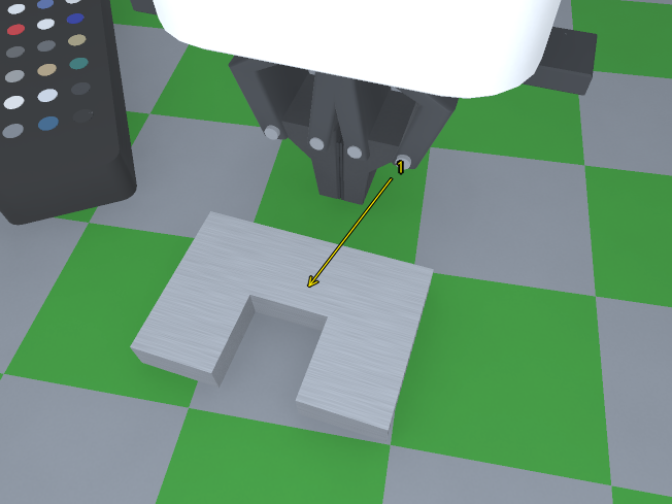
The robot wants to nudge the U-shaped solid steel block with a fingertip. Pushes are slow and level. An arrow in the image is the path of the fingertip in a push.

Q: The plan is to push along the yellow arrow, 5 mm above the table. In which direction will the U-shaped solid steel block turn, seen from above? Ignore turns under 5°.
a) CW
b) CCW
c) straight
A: c
